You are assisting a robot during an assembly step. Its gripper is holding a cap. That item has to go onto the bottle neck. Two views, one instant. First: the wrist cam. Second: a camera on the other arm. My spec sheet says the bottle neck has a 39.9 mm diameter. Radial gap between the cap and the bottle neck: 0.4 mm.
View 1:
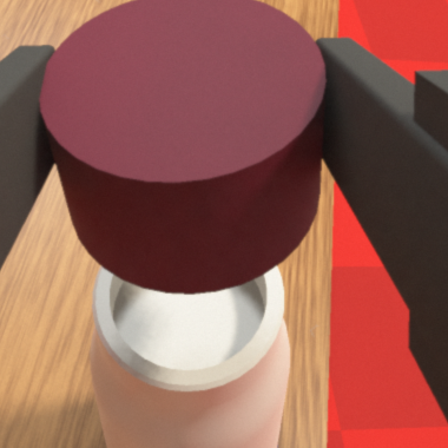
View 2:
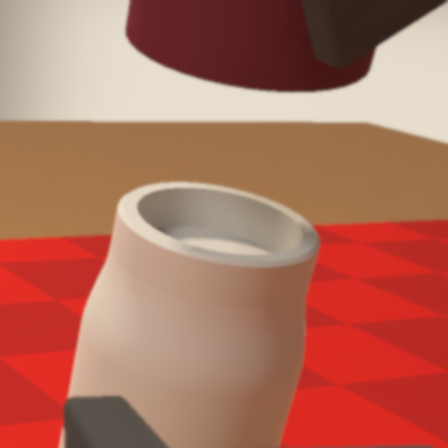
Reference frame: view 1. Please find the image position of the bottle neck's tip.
(188, 290)
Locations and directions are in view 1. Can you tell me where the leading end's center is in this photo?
(194, 183)
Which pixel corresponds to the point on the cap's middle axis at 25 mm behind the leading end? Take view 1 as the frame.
(182, 78)
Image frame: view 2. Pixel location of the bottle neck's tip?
(219, 219)
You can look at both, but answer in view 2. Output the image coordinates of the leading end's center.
(246, 47)
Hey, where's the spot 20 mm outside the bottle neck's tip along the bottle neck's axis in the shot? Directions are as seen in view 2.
(242, 121)
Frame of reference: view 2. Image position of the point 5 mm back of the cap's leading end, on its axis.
(251, 20)
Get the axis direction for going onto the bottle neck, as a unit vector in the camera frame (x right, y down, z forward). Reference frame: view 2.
[-0.11, 0.86, 0.50]
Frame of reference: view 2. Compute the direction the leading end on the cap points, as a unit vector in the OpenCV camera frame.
[-0.08, 0.82, 0.57]
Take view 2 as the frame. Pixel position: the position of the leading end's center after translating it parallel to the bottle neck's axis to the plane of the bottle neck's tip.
(207, 216)
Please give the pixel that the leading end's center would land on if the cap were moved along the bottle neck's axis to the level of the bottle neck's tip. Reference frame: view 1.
(195, 282)
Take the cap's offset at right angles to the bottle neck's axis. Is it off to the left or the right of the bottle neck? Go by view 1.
right
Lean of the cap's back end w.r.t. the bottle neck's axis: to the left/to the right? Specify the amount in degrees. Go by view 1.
left, 4°
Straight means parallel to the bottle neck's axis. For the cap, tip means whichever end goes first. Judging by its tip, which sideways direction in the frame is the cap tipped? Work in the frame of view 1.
Right
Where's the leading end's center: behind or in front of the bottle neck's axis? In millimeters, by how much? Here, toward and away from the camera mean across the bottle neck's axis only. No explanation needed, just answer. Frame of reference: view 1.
behind, 1.7 mm
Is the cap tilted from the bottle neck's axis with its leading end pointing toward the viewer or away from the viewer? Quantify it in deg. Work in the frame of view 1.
toward, 3°
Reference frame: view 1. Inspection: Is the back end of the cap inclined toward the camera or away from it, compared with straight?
The back end is inclined 3° away from the camera.
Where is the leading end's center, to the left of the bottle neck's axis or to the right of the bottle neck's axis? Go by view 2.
left
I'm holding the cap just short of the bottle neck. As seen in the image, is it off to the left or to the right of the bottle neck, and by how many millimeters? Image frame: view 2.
To the left, 2.3 mm
